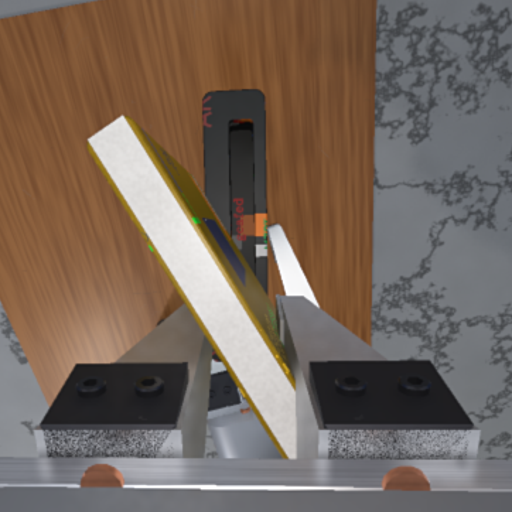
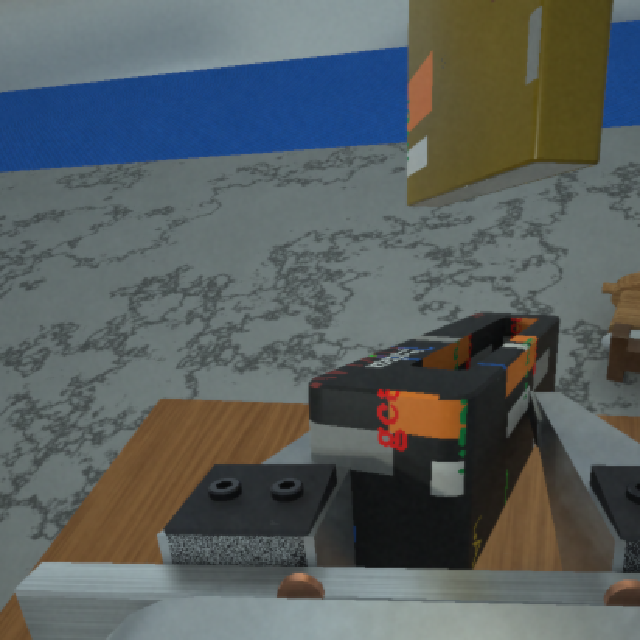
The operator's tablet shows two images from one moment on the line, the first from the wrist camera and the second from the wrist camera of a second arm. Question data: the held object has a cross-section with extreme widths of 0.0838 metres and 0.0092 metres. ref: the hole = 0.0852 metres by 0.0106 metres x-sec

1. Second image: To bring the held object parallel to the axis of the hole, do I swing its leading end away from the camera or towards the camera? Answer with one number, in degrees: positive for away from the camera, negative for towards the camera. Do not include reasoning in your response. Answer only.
0
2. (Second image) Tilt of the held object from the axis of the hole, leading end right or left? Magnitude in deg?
0°
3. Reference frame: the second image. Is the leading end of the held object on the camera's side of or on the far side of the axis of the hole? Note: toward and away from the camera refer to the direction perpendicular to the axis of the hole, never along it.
Camera's side
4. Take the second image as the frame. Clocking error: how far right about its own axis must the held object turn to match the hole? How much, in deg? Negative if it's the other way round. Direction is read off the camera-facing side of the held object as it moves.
-30
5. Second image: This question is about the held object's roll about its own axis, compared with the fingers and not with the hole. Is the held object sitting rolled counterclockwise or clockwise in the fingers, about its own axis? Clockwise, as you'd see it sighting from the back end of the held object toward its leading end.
Counterclockwise
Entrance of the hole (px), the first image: (242, 222)
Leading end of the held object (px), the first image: (241, 276)
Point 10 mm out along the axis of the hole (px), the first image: (242, 222)
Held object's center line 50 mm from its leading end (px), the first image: (239, 292)
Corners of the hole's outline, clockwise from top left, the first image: (227, 119), (253, 118), (256, 320), (232, 321)
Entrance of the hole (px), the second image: (490, 336)
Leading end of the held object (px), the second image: (470, 192)
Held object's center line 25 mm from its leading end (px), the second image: (476, 40)
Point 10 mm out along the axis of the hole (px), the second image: (492, 291)
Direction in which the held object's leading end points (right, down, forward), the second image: [-0.01, 0.96, 0.27]
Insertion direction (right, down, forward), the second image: [-0.01, 0.96, 0.27]
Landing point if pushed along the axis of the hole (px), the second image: (465, 348)
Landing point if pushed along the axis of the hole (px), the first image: (241, 270)
